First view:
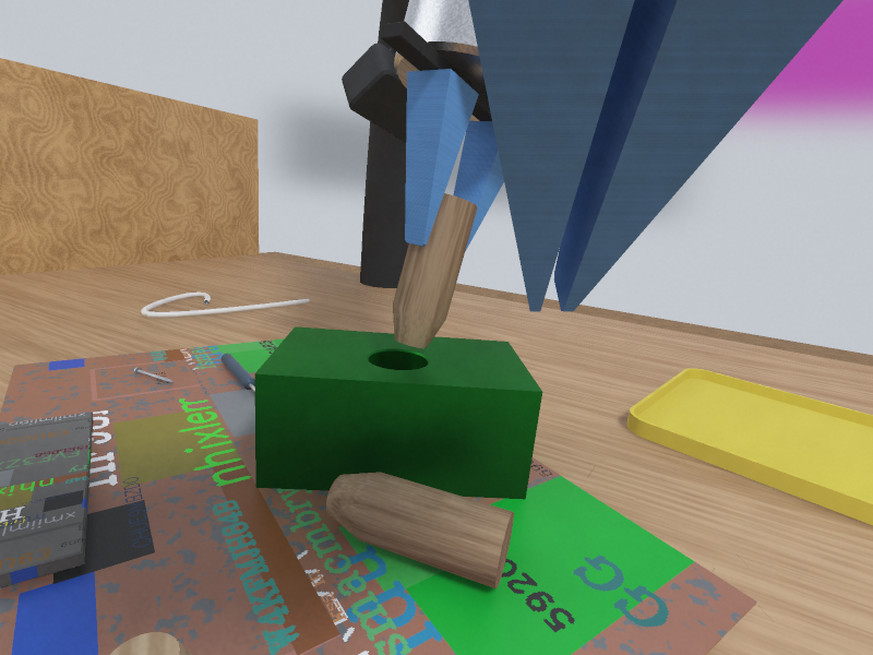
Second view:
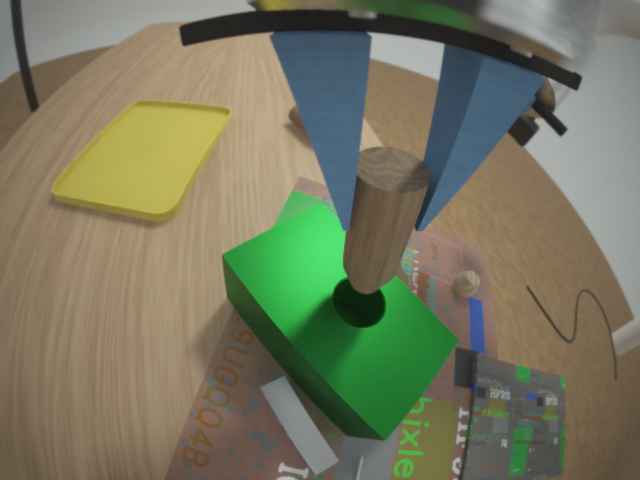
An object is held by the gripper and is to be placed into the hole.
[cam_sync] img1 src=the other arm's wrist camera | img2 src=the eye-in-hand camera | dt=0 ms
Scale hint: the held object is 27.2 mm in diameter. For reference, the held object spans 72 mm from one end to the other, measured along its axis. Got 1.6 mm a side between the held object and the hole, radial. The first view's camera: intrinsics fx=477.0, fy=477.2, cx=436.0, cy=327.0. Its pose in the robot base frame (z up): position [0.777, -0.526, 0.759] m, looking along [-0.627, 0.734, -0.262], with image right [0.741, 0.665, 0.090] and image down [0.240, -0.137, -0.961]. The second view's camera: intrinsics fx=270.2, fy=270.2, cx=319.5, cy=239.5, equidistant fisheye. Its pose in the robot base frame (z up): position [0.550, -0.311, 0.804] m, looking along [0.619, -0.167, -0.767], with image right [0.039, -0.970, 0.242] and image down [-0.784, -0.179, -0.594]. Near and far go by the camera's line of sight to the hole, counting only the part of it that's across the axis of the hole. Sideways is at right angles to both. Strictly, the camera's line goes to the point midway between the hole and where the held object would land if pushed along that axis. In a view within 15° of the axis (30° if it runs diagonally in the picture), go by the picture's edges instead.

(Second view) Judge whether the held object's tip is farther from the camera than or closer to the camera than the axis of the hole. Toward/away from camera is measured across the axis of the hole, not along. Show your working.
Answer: The second view: leading end at [365, 280], hole at [360, 300]
The first view: leading end at [410, 343], hole at [398, 358]
Let g be the gap along the axis, d the offset away from the second view's camera, and s the offset to the right in the second view
s ≈ -4.8 mm
In the second view it looks 10.1 mm out along the axis: 0.55 g + 0.84 d + 0.02 s = 10.1
In the first view it looks 7.9 mm out along the axis: 0.94 g - 0.33 d - 0.05 s = 7.9
Solving: g = 10.1 mm, d = 5.5 mm
So: farther
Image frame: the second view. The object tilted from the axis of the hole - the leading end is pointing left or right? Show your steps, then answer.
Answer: Leading end at [365, 280]
50 mm back along its center line: [382, 213]
If it were straight, that would be at [411, 219]
The difference has a component of 26.3 px left
At about 2.51 px/mm, that's 26.3 / 2.51 = 10.5 mm
Its tail end leans asin(10.5 / 50) = 12° that way, so its leading end points right
So: right
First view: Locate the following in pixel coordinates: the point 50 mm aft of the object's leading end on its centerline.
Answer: [437, 244]
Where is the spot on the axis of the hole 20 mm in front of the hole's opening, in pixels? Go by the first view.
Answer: [401, 320]
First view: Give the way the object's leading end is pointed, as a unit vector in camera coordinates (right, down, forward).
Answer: [-0.27, 0.96, 0.09]
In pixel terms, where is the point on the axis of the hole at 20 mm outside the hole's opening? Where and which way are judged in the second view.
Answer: [374, 283]
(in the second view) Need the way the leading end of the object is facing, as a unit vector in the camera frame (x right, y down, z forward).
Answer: [0.00, 0.64, 0.77]
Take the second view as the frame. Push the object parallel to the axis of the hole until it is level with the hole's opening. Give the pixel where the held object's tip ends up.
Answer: [358, 288]
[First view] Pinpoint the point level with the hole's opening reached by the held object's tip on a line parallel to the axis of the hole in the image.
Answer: [409, 362]
